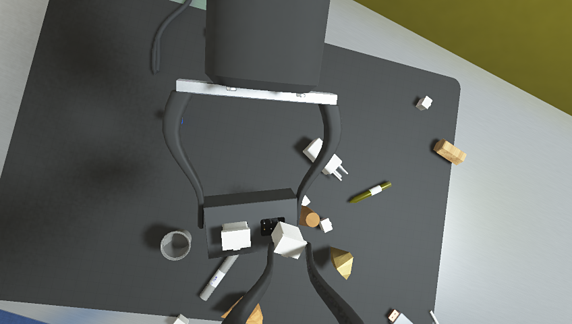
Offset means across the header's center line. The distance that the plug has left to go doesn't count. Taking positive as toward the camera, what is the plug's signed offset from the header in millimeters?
-4 mm
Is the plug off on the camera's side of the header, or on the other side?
the other side
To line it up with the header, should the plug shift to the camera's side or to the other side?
the camera's side
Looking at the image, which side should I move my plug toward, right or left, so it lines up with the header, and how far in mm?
Left, 6 mm
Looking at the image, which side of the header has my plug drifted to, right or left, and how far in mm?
Right, 6 mm
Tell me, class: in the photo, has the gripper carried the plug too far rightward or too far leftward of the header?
It has carried it too far rightward.
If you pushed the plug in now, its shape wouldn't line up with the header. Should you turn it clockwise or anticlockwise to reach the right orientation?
Turn it anticlockwise.
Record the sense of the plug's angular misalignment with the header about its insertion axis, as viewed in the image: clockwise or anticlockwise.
clockwise
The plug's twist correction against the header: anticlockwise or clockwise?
The twist correction is anticlockwise.
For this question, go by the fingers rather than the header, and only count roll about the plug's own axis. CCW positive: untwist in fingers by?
+28°
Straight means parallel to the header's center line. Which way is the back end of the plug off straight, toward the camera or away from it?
Away from the camera, by 5°.
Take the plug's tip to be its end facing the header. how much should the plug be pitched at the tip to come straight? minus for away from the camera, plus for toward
-5°
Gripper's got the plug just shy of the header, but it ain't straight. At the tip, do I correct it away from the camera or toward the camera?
Away
